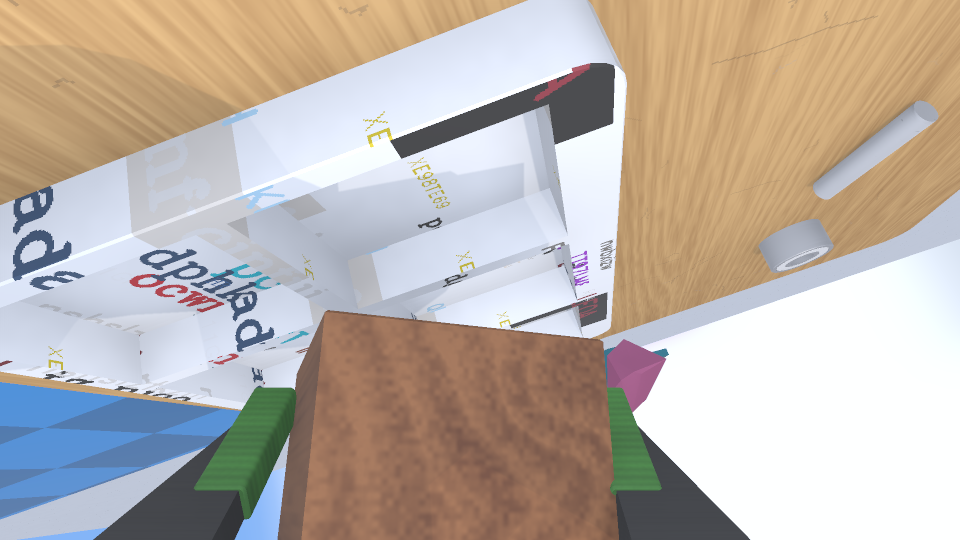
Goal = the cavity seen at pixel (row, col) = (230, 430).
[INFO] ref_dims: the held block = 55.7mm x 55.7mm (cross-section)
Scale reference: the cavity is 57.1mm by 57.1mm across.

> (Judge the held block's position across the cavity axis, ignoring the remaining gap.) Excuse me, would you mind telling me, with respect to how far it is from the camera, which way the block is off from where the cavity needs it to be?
Too far from the camera
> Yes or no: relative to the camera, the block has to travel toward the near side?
Yes
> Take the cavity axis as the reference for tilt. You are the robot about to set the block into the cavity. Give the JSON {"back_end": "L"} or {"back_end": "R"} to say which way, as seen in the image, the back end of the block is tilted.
{"back_end": "L"}
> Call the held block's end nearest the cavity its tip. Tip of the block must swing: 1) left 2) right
1
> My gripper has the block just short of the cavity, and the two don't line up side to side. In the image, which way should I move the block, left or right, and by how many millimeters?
Right, 6.8 mm
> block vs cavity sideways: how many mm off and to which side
6.8 mm, left
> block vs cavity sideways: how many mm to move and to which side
6.8 mm, right
